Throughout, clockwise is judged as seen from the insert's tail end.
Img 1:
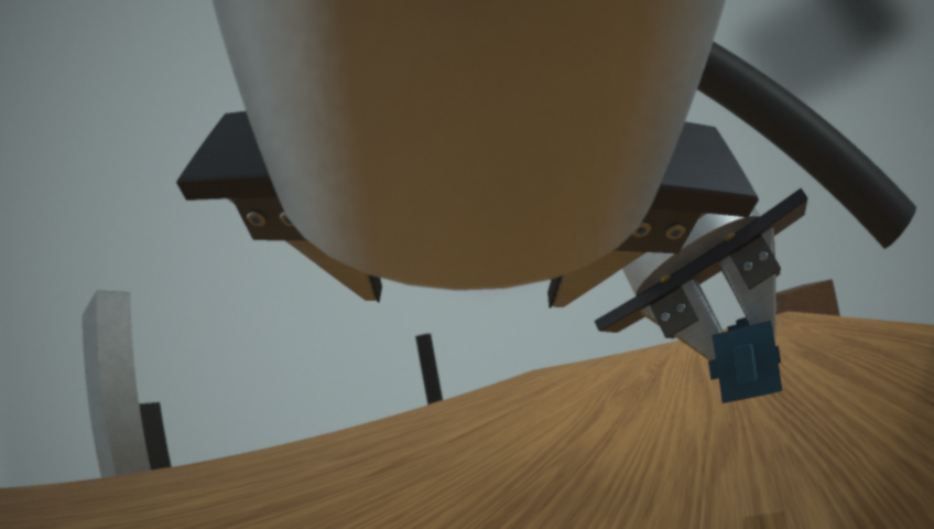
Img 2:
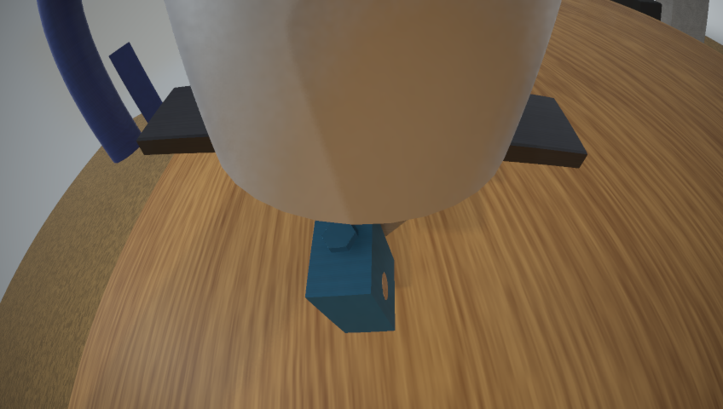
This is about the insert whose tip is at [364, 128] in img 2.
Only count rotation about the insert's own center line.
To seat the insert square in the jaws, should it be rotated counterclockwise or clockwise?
Clockwise

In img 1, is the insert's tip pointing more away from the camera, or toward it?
Toward

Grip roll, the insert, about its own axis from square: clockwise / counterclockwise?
Counterclockwise

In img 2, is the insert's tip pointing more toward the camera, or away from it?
Away
